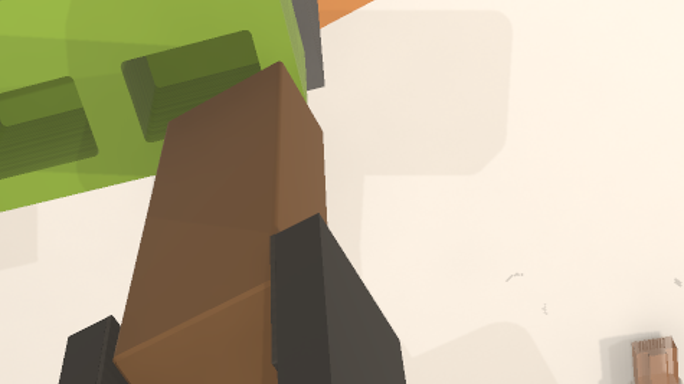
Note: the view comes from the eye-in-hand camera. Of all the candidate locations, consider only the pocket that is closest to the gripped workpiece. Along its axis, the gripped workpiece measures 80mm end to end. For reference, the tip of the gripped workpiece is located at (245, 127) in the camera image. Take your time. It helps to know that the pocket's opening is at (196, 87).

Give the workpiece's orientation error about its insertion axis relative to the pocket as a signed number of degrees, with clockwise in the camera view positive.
-15°
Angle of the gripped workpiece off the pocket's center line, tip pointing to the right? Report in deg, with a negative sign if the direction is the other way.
1
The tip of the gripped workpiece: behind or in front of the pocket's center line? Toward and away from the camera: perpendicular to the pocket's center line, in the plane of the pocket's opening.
behind
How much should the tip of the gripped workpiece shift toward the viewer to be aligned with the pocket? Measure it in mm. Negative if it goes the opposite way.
4.7
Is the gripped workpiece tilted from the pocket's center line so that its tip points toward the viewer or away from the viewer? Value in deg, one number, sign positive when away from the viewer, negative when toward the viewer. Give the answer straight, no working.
3
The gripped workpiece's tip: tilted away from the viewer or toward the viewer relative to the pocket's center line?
away
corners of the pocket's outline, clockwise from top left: (118, 62), (249, 28), (273, 112), (146, 143)
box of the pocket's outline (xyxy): [118, 28, 273, 143]
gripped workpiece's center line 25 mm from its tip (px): (239, 186)
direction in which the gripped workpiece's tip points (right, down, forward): [0.08, -0.50, 0.86]
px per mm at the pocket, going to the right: 5.8
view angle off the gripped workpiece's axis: 21°
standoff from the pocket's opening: 4.7 mm
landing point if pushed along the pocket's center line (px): (245, 116)
